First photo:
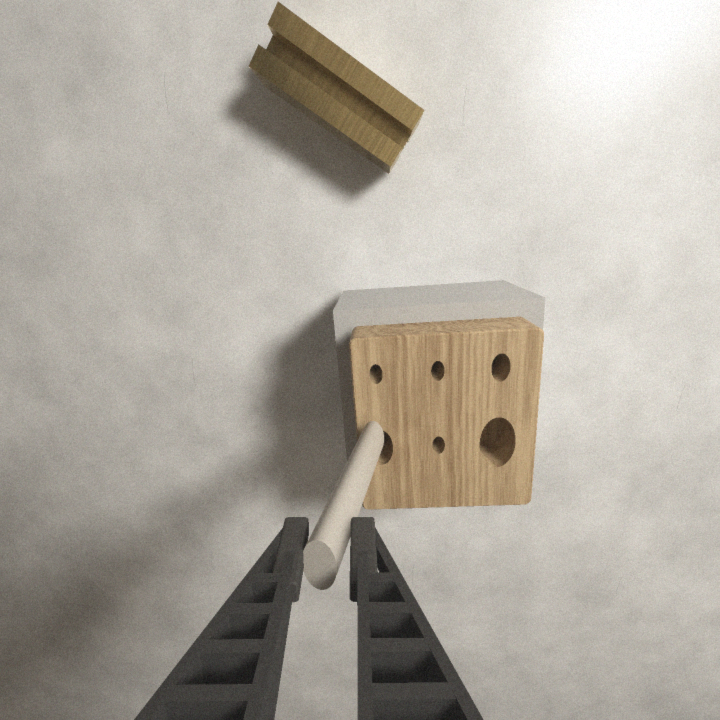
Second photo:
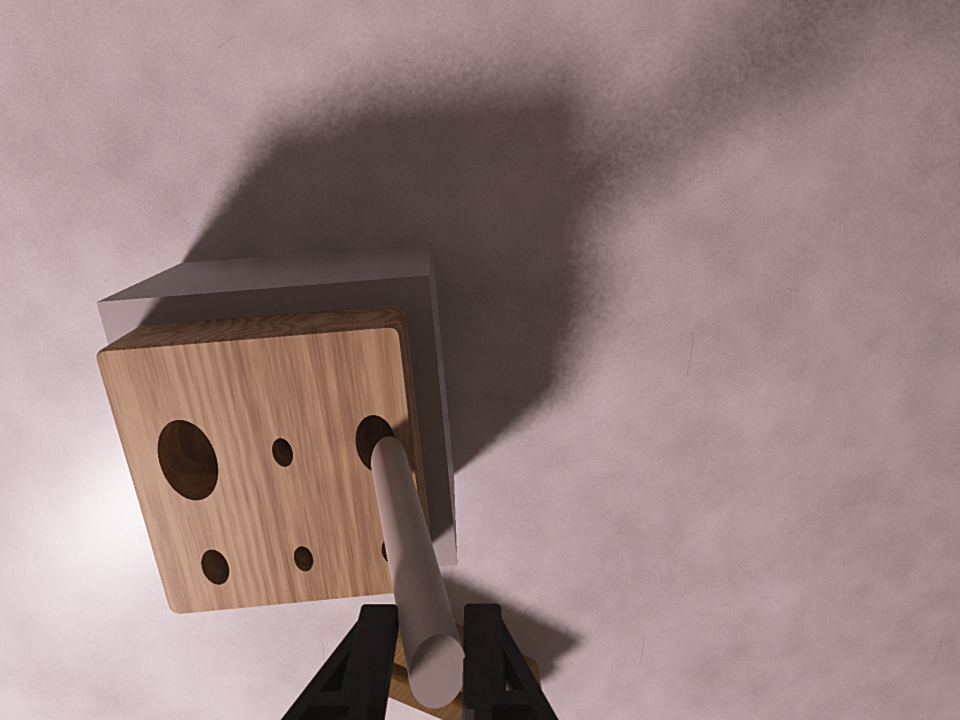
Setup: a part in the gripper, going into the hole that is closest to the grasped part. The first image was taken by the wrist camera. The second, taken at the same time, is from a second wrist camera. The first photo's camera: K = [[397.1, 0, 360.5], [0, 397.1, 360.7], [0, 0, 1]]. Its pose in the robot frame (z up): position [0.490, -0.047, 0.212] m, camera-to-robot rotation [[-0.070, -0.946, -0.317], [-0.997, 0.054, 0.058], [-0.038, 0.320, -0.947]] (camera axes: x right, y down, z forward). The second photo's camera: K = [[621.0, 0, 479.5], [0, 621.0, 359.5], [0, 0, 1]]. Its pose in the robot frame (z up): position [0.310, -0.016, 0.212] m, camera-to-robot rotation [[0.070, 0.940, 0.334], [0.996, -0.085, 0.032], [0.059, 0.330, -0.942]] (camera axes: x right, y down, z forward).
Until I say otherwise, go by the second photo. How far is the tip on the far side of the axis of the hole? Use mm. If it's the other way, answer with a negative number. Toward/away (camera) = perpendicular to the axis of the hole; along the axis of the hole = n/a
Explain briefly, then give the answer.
The second photo: tip at (389, 463), hole at (376, 444)
The first photo: tip at (373, 438), hole at (380, 447)
Let g be the gap along the axis, d the offset away from the second photo's camera, and s the offset to the right in the second photo
s ≈ 4.8 mm
In the second photo it looks 4.7 mm out along the axis: 0.46 g + 0.89 d - 0.02 s = 4.7
In the first photo it looks -4.4 mm out along the axis: 0.51 g - 0.83 d - 0.21 s = -4.4
Solving: g = 1.2 mm, d = 4.8 mm
Final answer: 4.8

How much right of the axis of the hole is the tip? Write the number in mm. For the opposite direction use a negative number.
4.8

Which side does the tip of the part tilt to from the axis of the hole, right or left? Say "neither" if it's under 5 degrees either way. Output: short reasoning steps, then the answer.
Tip at (389, 463)
50 mm back along its center line: (415, 574)
If it were straight, that would be at (370, 574)
The difference has a component of 43.6 px right
At about 4.58 px/mm, that's 43.6 / 4.58 = 9.5 mm
Its tail end leans asin(9.5 / 50) = 11° that way, so its tip points left
Final answer: Left

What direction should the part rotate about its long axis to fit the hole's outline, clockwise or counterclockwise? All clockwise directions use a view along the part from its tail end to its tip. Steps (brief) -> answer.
Across its tip, its midline runs from (371, 465) to (406, 461)
Matched to the hole, that would run from (371, 466) to (406, 459)
So it's rolled about 4° clockwise
Final answer: Counterclockwise

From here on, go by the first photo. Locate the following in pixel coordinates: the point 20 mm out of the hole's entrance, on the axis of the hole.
(381, 472)

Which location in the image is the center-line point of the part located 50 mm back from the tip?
(344, 505)

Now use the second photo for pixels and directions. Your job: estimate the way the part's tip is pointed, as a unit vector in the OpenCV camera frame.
[-0.25, -0.34, 0.91]

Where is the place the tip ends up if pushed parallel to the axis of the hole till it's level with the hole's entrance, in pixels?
(389, 461)

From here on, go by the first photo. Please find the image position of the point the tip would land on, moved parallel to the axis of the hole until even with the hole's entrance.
(373, 436)

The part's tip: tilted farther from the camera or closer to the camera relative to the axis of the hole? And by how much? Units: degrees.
Farther, 1 degree

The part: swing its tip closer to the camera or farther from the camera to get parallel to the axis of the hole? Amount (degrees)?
Closer, 1 degree
